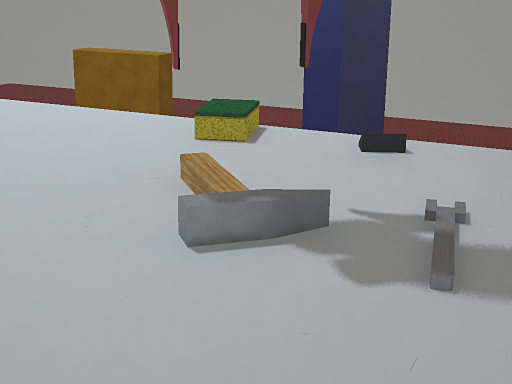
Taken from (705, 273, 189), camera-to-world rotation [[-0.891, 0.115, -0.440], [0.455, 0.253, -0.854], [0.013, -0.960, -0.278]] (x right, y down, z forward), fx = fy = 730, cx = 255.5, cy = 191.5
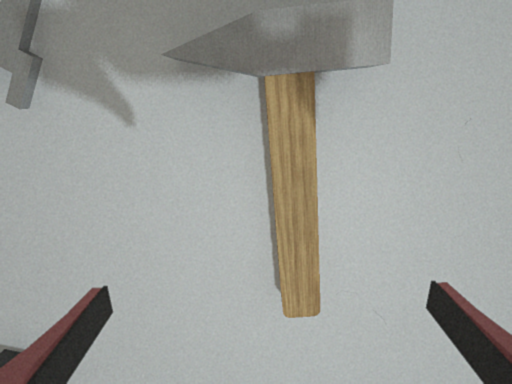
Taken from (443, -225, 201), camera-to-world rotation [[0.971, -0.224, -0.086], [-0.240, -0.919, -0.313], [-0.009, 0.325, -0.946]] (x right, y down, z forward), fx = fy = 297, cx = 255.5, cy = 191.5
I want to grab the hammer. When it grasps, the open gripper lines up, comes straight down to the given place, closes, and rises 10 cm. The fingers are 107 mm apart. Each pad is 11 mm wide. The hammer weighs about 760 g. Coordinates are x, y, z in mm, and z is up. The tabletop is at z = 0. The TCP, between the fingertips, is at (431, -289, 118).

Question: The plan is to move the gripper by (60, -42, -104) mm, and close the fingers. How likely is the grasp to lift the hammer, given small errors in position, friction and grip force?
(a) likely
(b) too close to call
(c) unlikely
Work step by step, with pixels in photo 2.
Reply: Open fingertips: (284, 232) and (438, 229)
Their height above the table: 14 mm
Way in: a finger hits the hammer at (283, 231).
Answer: c

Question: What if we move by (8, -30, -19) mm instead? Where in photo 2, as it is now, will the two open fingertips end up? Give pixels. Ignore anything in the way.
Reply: (176, 322) and (427, 318)

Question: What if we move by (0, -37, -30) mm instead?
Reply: (171, 320) and (398, 317)

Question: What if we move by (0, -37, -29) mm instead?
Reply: (171, 321) and (398, 318)

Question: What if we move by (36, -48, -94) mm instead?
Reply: (253, 254) and (412, 251)

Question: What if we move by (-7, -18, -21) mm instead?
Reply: (134, 302) and (386, 299)
